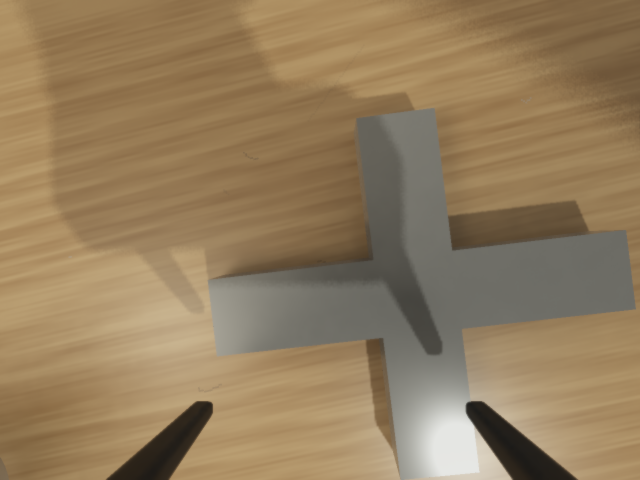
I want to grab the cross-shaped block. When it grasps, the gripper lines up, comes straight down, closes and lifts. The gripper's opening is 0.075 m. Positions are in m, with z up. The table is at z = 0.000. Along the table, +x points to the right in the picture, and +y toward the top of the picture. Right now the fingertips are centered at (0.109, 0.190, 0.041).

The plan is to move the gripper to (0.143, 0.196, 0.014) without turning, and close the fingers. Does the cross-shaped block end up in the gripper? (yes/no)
yes

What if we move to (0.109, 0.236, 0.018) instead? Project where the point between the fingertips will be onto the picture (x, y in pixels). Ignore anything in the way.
(337, 249)

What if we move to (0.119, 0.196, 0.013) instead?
(364, 360)

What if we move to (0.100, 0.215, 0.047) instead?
(303, 326)

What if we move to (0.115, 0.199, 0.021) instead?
(352, 356)

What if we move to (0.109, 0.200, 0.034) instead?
(337, 365)

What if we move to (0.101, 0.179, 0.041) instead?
(308, 443)

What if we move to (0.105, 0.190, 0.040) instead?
(324, 406)
